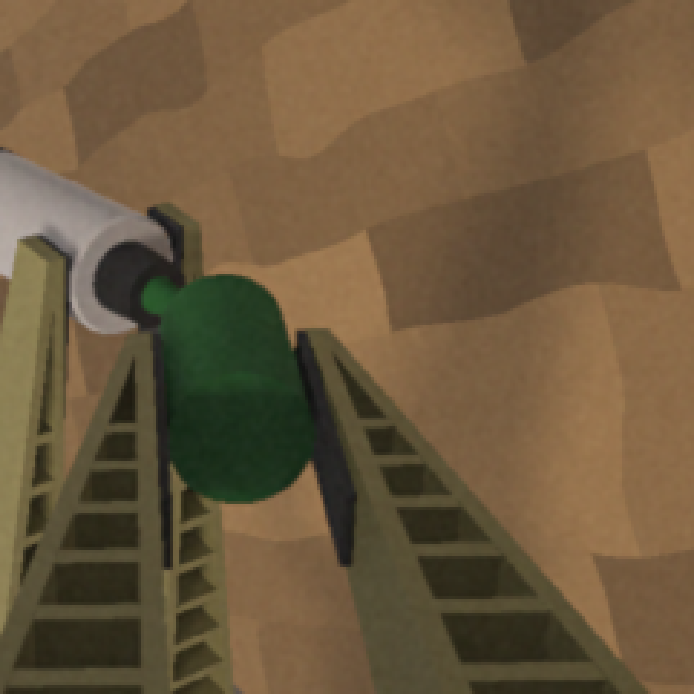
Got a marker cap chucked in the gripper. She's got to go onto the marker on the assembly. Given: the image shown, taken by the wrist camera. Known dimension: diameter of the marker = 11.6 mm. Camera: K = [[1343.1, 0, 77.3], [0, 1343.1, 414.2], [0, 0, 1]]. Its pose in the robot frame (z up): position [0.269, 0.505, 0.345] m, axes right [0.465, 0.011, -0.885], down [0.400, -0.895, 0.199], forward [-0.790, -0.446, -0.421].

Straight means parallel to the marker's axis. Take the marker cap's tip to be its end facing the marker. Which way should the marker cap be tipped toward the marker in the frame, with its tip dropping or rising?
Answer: dropping

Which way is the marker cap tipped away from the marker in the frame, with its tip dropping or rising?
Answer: rising

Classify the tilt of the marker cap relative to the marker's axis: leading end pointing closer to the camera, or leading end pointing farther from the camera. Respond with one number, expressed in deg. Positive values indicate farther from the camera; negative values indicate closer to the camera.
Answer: 29

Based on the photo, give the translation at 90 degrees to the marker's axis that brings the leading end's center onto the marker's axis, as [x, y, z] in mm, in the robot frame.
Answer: [-0.3, -2.2, -3.6]

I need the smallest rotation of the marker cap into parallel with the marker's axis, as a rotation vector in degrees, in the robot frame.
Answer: [0, 34, 0]

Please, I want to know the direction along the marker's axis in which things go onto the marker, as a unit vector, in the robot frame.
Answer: [-1.00, 0.00, 0.08]

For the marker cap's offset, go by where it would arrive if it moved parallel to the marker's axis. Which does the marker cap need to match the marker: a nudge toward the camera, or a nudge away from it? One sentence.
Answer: It needs a nudge away from the camera.

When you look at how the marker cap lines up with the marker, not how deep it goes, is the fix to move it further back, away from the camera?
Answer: Yes
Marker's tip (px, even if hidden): (181, 307)
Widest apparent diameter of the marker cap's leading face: 125 px
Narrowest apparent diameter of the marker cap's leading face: 114 px
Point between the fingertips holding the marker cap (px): (227, 361)
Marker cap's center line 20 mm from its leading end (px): (233, 395)
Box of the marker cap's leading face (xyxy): [160, 273, 284, 387]
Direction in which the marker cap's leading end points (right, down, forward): [0.03, -0.44, 0.90]
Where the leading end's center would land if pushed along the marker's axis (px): (161, 298)
